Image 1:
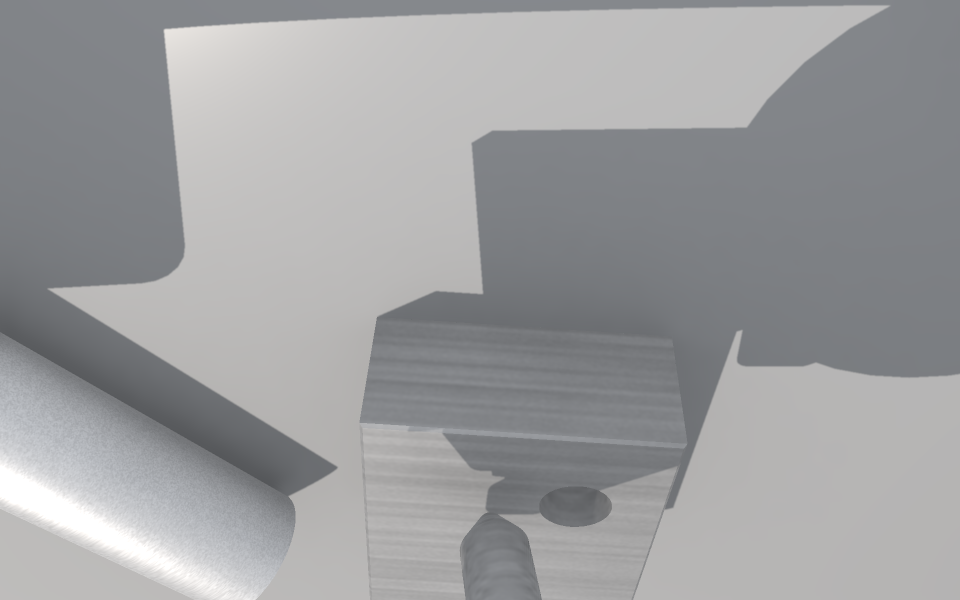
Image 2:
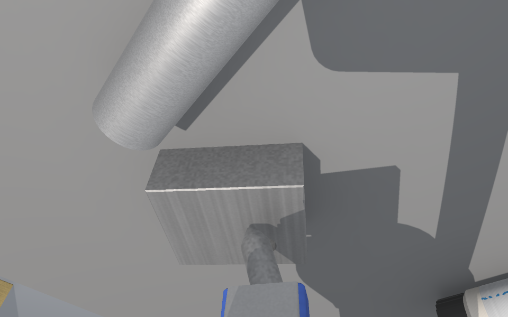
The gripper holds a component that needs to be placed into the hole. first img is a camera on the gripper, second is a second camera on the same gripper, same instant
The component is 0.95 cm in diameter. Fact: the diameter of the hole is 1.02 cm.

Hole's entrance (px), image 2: (262, 245)
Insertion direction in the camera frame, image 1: [0.04, -0.70, 0.71]
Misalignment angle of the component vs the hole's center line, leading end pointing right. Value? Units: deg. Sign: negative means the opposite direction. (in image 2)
-18.4
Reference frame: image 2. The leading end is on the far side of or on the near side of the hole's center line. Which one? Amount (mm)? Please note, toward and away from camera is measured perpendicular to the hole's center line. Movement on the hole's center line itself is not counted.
11.3 mm to the near side
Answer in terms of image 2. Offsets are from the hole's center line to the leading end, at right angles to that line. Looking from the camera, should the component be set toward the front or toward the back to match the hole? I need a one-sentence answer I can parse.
It should be set toward the back.
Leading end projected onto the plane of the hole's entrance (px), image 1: (490, 510)
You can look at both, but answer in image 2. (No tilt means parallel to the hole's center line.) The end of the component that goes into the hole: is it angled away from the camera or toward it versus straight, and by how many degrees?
Toward the camera, 4.9°
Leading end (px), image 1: (489, 520)
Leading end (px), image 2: (250, 228)
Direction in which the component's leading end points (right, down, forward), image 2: [-0.25, -0.73, 0.64]
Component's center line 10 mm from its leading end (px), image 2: (258, 256)
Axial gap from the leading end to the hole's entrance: 1.6 mm
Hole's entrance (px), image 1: (575, 507)
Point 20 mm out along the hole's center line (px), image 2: (258, 300)
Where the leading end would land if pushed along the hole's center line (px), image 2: (251, 224)
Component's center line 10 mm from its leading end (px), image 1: (498, 571)
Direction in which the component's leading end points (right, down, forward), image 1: [-0.11, -0.46, 0.88]
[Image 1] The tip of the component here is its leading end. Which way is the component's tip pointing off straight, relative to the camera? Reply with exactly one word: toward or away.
away
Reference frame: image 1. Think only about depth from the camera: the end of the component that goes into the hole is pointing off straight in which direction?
Away from the camera
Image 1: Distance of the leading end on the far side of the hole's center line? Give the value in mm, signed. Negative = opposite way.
1.2
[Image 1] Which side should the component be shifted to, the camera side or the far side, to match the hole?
The camera side, 1.2 mm.
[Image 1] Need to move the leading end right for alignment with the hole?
Yes
